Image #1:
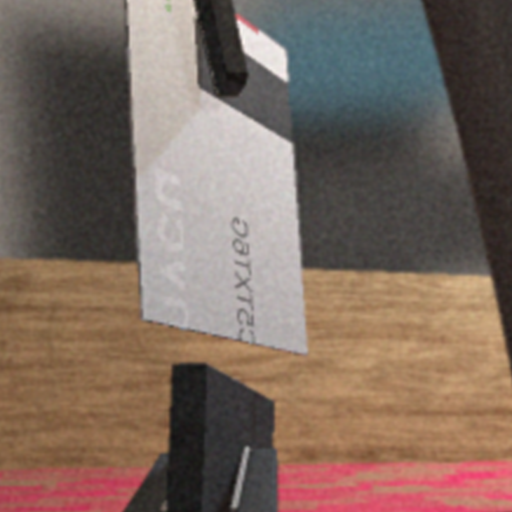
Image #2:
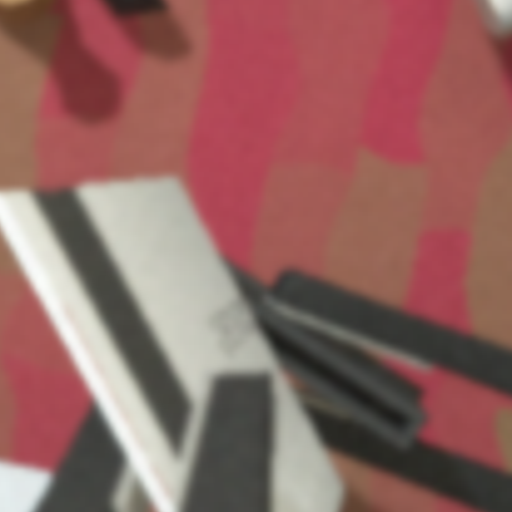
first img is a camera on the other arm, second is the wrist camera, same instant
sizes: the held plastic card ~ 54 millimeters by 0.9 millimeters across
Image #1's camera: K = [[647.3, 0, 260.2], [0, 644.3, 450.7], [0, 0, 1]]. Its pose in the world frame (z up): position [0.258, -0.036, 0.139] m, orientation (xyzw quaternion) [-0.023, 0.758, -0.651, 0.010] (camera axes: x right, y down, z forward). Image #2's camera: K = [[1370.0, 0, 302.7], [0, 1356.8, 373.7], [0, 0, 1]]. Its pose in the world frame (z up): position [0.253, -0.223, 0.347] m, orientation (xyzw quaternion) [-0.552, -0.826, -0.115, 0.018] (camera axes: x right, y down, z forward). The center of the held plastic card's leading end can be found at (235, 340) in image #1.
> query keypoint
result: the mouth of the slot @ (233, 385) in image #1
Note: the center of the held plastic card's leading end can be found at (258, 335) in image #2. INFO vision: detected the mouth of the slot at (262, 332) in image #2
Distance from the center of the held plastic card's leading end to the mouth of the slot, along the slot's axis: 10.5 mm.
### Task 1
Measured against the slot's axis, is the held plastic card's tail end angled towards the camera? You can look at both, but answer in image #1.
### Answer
No

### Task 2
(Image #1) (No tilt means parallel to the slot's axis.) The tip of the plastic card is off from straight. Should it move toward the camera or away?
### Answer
away

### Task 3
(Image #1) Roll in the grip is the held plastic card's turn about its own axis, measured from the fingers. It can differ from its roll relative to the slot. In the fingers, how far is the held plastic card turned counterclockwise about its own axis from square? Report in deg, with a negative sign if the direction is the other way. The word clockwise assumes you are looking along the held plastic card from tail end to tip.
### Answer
24

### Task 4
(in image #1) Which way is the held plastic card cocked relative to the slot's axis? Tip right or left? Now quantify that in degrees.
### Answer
Right, 5°

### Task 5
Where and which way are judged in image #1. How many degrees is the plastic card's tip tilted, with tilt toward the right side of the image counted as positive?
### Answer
5°

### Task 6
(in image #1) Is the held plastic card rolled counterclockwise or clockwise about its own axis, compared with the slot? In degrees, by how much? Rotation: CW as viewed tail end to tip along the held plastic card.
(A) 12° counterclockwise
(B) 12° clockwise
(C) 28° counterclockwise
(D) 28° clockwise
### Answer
D

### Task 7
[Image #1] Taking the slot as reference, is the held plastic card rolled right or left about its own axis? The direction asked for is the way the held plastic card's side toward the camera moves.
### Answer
Left
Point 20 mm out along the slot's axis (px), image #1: (236, 300)
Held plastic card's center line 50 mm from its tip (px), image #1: (222, 136)
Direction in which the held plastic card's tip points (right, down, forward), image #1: [0.06, 0.99, -0.09]
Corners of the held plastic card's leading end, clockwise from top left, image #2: (175, 187), (181, 185), (339, 479), (334, 481)
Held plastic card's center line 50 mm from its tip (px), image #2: (204, 391)
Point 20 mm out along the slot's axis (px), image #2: (257, 340)
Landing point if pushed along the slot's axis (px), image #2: (261, 331)
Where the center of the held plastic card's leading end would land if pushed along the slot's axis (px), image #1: (233, 385)

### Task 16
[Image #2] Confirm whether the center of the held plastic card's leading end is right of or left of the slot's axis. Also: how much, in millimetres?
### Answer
Left, 0.2 mm
